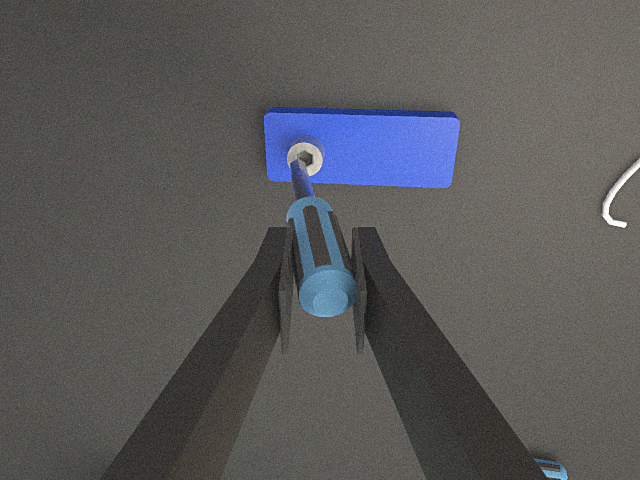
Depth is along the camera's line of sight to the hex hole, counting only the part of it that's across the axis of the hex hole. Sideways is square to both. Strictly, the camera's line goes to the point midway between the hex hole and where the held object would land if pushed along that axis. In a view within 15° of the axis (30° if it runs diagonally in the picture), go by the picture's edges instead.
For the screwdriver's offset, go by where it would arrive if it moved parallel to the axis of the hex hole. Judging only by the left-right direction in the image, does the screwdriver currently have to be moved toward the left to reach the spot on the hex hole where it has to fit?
No

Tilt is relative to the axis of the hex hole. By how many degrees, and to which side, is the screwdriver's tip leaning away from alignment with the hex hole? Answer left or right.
13.4 degrees, left

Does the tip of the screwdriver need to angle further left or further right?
Further right

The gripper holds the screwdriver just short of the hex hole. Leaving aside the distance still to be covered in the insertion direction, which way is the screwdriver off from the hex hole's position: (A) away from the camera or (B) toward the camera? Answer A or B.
A

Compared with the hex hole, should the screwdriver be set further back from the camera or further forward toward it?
Further forward
